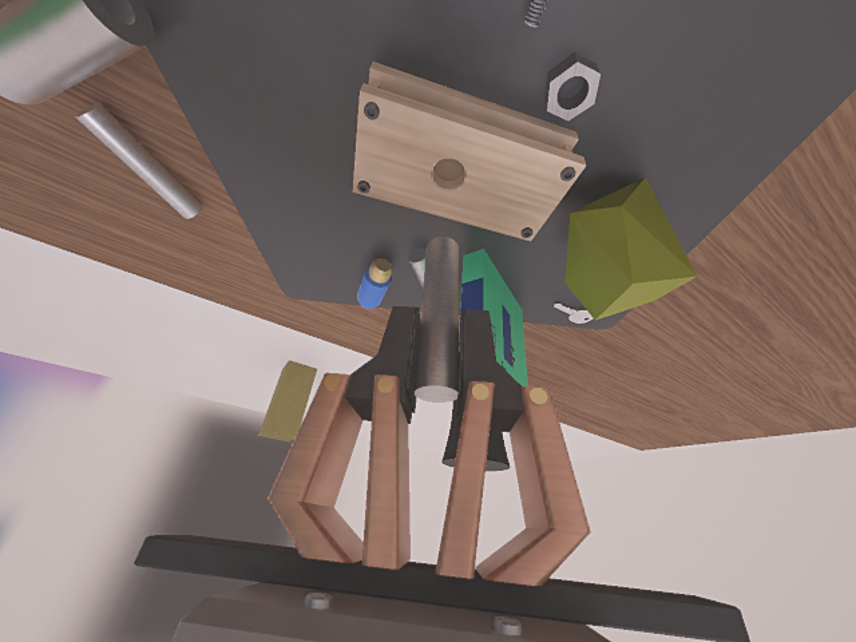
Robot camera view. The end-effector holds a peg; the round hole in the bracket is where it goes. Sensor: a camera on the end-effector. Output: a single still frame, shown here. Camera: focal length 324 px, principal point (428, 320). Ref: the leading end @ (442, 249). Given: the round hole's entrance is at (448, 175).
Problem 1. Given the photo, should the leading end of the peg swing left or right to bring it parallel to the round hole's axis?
Right

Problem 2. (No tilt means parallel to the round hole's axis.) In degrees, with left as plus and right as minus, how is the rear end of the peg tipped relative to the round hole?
-2°

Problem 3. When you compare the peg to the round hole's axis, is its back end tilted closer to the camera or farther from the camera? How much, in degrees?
2° closer

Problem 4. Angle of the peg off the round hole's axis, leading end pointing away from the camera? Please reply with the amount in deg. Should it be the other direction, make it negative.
2

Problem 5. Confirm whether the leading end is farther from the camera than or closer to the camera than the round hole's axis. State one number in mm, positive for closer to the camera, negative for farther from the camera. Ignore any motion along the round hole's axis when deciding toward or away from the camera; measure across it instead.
-6

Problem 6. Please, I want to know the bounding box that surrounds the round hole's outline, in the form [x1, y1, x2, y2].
[432, 159, 465, 189]

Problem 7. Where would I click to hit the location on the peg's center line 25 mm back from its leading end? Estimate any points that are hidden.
(440, 295)

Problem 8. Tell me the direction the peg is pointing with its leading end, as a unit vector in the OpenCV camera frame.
[0.05, -0.82, 0.56]

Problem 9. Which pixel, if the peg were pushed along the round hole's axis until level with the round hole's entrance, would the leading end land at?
(448, 186)

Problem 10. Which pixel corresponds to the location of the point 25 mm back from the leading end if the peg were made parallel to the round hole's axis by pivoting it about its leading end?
(438, 297)
